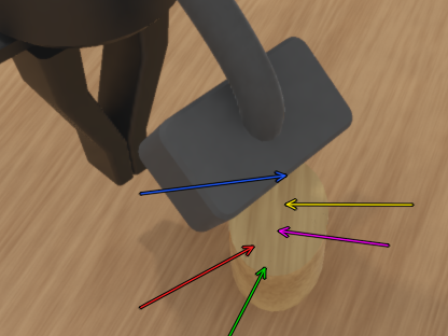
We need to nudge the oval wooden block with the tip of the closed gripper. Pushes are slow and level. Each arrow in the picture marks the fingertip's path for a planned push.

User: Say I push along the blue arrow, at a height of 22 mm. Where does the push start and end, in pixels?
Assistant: From [140, 193] to [285, 175]

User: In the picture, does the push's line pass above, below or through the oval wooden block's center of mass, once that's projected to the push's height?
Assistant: Above it

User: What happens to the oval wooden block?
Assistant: It slides, and turns clockwise by about 45° (seen from above).
